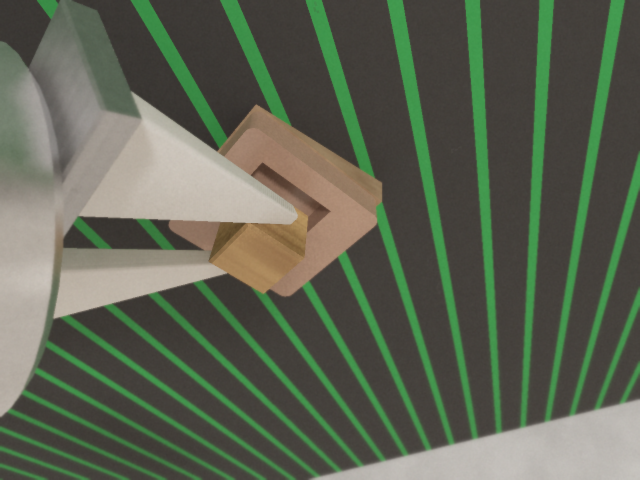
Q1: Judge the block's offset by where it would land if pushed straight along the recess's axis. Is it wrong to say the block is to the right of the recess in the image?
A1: Yes
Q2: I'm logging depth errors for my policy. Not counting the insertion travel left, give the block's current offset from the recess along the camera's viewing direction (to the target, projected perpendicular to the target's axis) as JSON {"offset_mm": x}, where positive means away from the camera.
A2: {"offset_mm": -0.9}
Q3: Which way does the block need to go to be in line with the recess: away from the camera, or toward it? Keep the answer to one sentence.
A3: It needs to go away from the camera.
